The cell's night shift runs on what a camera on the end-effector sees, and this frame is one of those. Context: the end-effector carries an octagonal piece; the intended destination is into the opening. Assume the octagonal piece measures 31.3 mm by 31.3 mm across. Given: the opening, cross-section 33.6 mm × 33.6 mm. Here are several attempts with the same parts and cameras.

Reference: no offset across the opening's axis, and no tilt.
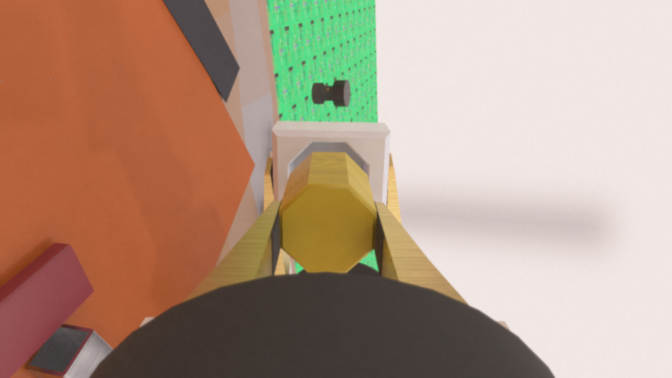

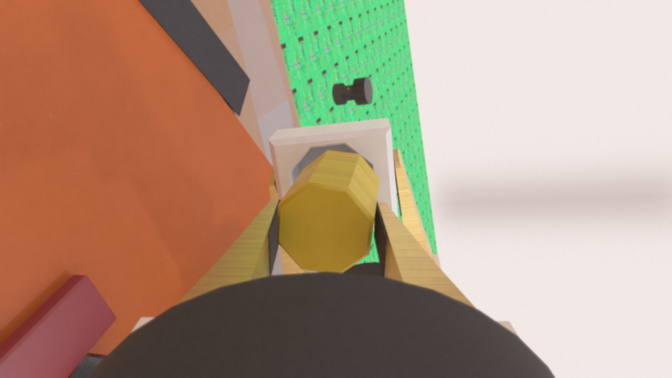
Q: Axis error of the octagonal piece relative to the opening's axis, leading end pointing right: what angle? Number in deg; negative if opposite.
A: +4.3

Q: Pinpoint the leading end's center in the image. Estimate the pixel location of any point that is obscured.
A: (340, 188)

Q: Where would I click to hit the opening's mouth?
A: (332, 185)

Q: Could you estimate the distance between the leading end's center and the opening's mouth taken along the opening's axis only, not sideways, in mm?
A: 2.7 mm

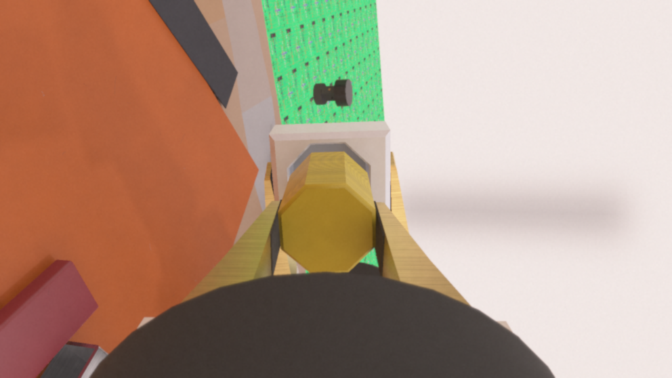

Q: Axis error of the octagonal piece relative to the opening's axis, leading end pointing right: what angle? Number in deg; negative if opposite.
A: +0.4

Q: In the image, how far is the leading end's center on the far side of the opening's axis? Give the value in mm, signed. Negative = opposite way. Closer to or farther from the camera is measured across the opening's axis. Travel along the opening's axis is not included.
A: +0.2

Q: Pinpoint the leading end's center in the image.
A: (329, 188)

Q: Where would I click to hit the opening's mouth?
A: (329, 183)

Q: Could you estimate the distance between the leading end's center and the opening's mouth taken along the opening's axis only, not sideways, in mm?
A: 5.8 mm

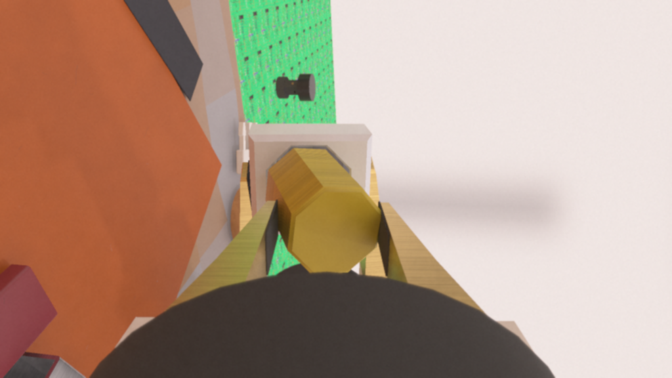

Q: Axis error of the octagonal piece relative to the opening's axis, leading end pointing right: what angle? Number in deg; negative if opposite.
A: -11.5

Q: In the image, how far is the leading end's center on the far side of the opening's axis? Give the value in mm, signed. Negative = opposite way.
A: -2.2

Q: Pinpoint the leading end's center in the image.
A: (304, 184)

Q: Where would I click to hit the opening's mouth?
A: (309, 186)

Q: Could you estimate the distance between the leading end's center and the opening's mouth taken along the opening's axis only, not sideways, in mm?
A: 3.3 mm

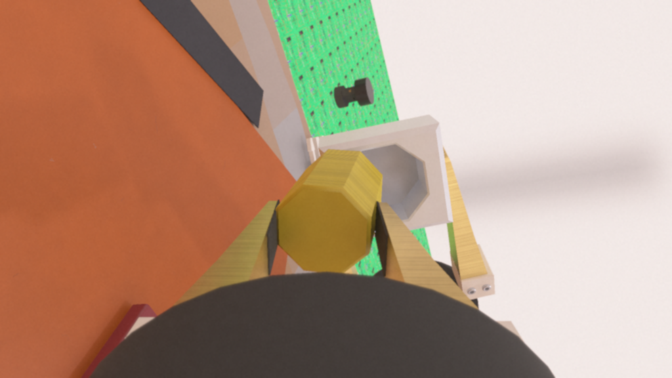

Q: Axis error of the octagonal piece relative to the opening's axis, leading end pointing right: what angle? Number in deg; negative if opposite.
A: +11.2

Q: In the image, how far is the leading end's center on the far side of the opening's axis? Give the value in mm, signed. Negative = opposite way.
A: -5.3

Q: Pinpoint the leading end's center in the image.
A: (343, 186)

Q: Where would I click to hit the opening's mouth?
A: (385, 186)

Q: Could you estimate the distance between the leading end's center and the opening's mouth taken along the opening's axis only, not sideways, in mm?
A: 3.2 mm

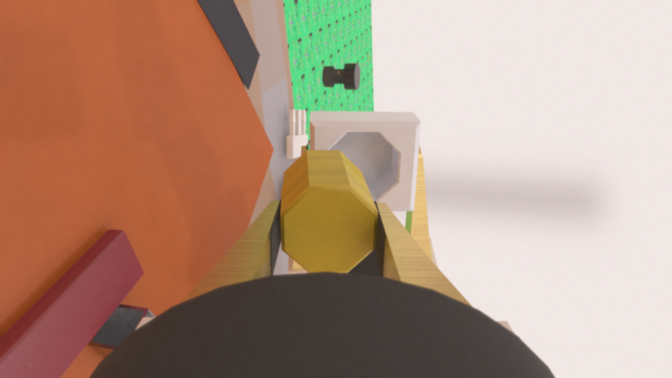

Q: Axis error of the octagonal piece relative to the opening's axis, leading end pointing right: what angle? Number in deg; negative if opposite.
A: -3.1

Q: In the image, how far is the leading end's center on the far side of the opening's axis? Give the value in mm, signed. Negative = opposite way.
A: -2.8

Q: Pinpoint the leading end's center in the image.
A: (322, 186)

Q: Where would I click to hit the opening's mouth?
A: (362, 167)

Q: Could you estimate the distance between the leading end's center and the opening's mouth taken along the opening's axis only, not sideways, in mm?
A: 24.5 mm

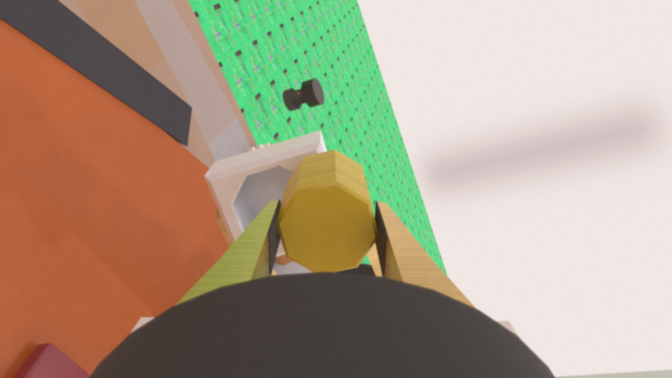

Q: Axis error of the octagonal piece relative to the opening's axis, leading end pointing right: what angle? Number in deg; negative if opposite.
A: +1.4

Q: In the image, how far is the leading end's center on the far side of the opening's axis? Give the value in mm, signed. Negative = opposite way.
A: -11.8

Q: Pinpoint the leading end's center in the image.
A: (328, 188)

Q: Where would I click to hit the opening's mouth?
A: (276, 208)

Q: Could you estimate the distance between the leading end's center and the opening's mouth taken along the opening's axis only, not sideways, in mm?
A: 1.8 mm

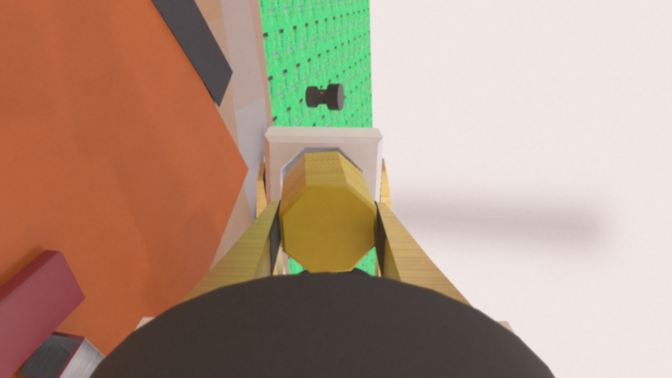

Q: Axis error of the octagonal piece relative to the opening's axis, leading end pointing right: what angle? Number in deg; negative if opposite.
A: -2.8

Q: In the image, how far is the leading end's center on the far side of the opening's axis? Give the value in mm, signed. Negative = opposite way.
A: -2.1

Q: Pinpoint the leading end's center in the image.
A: (323, 188)

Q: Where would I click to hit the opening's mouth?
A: (321, 186)

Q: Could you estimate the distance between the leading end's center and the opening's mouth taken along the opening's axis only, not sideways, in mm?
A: 9.6 mm
